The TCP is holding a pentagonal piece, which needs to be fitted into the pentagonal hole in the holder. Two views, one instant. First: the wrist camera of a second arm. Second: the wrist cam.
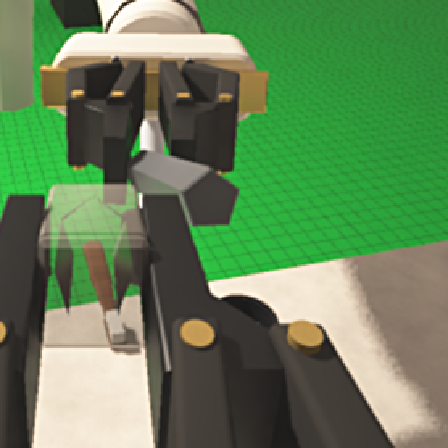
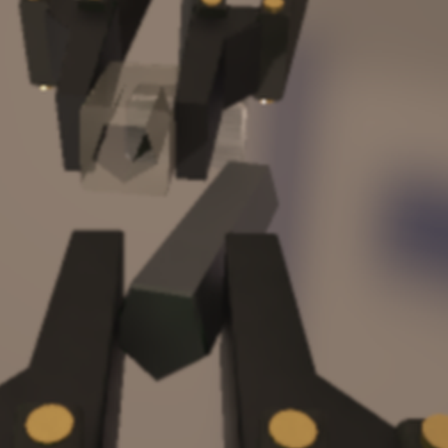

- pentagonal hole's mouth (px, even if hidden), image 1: (93, 228)
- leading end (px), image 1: (211, 200)
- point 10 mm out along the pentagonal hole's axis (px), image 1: (93, 212)
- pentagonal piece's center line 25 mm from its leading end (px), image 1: (180, 186)
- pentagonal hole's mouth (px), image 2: (124, 151)
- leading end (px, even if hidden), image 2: (247, 189)
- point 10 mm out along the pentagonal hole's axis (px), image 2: (115, 171)
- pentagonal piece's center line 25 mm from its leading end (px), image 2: (225, 225)
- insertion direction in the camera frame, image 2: [0.12, -0.30, 0.94]
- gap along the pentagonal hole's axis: 1.6 mm
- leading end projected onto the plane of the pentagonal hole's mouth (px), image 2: (247, 186)
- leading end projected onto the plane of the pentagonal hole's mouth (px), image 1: (212, 202)
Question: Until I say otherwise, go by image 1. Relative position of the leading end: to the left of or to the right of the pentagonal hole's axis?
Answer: right
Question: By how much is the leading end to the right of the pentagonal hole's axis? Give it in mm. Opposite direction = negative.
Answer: +26.7
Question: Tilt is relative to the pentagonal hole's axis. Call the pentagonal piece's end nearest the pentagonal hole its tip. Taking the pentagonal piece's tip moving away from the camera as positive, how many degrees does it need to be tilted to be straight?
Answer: 7.9°
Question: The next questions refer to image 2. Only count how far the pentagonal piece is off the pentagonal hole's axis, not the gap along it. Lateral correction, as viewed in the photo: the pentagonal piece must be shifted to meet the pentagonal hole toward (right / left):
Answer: Left
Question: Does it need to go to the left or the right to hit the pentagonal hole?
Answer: left
